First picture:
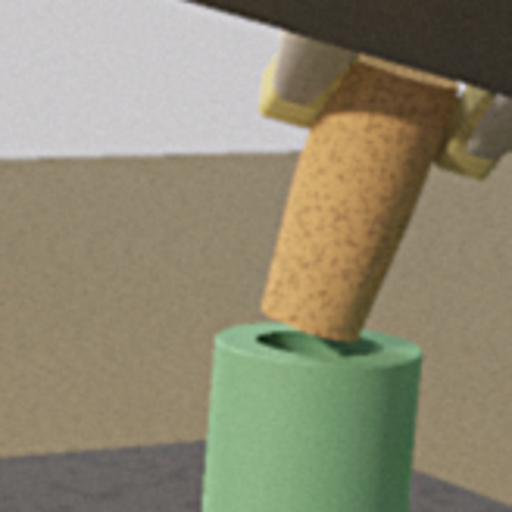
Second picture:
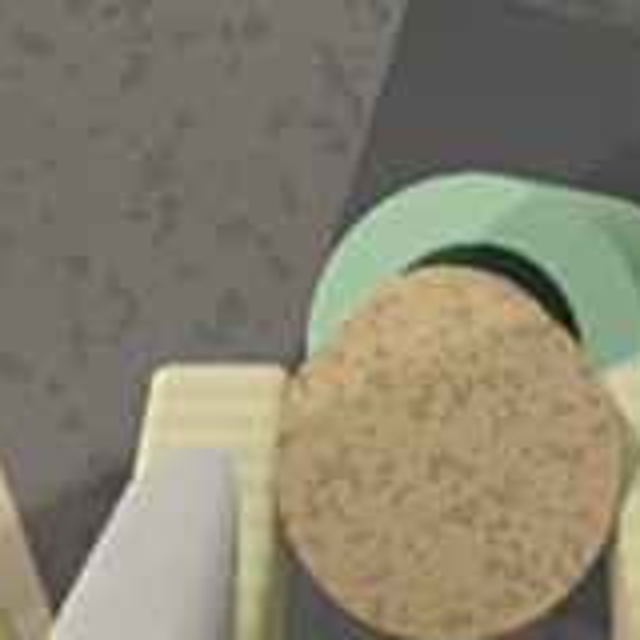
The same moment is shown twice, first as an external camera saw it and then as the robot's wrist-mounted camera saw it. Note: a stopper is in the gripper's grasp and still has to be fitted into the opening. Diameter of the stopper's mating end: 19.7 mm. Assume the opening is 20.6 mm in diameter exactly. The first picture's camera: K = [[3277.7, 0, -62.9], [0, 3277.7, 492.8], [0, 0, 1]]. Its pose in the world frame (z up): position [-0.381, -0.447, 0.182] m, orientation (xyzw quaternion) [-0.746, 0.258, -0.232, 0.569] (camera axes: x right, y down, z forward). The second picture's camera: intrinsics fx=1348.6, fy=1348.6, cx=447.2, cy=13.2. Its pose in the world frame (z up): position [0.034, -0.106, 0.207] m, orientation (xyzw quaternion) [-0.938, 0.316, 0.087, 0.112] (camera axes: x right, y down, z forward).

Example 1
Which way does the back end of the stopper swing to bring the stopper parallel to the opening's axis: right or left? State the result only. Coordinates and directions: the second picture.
Left
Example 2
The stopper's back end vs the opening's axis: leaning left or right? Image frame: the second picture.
Right
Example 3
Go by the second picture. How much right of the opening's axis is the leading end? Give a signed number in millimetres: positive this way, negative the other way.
-1.8
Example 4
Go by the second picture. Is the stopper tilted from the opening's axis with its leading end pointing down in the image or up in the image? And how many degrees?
Up, 3.0°
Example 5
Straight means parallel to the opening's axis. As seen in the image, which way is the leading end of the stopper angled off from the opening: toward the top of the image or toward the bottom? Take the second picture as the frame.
top
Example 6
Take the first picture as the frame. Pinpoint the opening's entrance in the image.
[319, 343]
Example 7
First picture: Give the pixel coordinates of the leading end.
[310, 323]
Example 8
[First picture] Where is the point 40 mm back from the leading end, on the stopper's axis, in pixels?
[391, 85]
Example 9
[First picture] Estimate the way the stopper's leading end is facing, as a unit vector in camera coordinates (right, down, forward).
[-0.29, 0.92, 0.27]
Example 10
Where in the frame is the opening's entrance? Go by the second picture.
[474, 352]
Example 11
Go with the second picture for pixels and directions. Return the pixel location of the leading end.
[447, 357]
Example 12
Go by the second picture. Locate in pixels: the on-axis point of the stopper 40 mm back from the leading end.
[447, 450]
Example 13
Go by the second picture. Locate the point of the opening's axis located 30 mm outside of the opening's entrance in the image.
[384, 387]
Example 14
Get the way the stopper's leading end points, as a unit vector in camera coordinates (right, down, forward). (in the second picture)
[0.00, 0.11, 0.99]
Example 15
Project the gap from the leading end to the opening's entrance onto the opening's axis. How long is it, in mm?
3.3 mm
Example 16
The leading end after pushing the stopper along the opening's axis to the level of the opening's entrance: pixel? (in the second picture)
[455, 354]
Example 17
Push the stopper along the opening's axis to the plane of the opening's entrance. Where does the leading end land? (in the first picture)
[308, 343]
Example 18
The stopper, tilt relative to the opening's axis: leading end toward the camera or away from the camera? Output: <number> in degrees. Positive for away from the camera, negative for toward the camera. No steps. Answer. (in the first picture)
0.2
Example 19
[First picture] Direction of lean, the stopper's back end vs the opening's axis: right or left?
Right
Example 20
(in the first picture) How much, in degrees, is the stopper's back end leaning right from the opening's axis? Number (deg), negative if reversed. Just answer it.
13.9
